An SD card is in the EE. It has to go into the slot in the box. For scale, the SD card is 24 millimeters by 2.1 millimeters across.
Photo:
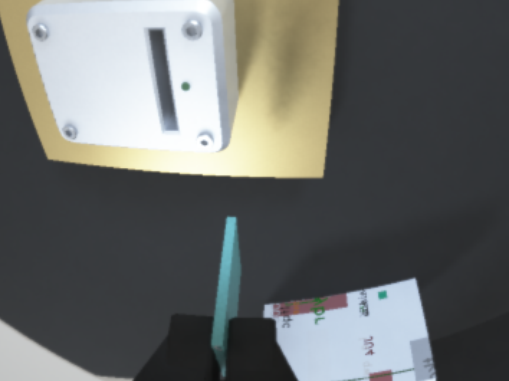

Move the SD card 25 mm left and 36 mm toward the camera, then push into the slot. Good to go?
Yes. It's already straight, so go ahead.
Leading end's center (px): [234, 245]
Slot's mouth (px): [162, 85]
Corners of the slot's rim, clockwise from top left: [147, 30], [161, 30], [177, 133], [164, 132]
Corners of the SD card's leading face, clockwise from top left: [227, 216], [236, 216], [241, 268], [233, 268]
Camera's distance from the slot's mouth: 8.2 cm
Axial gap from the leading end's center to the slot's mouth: 9 mm
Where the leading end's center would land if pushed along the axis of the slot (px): [238, 218]
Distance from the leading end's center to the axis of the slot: 44 mm
